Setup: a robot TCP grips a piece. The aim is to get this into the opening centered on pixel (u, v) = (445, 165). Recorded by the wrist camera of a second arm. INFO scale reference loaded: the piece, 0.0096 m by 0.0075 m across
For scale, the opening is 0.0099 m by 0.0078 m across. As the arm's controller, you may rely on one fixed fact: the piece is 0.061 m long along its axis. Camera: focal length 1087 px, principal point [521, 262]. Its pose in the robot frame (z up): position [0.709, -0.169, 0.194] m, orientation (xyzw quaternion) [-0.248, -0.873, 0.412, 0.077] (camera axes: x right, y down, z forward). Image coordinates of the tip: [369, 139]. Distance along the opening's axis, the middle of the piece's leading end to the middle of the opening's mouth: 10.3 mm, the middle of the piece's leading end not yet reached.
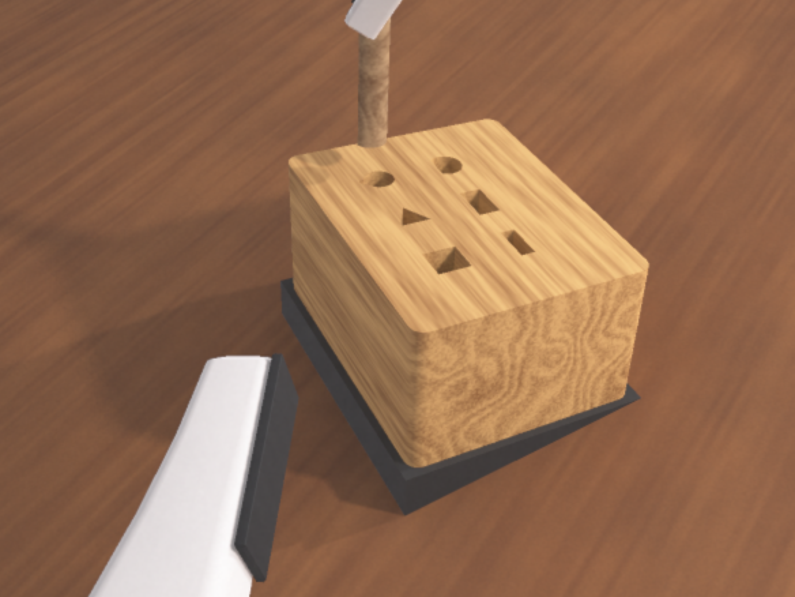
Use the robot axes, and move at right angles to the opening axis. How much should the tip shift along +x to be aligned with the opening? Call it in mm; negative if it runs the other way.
-21.2
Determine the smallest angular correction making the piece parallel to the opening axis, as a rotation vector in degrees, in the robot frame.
[0, 1, 0]
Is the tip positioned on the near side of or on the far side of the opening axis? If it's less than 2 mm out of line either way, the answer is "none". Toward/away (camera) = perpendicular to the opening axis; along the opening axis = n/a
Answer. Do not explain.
Near side
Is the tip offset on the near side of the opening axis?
Yes
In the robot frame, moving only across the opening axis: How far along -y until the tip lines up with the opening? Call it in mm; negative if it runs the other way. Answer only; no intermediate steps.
-4.7
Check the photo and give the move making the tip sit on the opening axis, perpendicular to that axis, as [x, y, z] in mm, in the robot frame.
[-21.2, 4.7, -3.8]
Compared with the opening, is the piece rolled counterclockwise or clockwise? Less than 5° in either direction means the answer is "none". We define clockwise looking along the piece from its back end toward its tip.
Clockwise
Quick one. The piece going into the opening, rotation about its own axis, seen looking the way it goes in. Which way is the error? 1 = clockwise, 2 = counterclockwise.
1
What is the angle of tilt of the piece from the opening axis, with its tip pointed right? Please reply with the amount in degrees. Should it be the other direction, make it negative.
-1
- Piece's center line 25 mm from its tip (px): [370, 55]
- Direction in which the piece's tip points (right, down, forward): [-0.10, 0.82, 0.57]
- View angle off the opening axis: 60°
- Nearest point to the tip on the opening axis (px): [446, 133]
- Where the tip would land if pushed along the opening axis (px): [369, 171]
